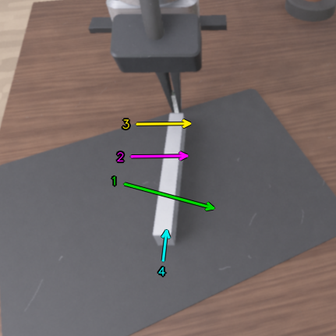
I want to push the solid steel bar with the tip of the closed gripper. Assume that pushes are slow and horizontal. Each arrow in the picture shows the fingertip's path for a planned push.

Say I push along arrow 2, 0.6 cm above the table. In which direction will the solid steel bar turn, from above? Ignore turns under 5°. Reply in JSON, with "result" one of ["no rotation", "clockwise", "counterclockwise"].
{"result": "clockwise"}
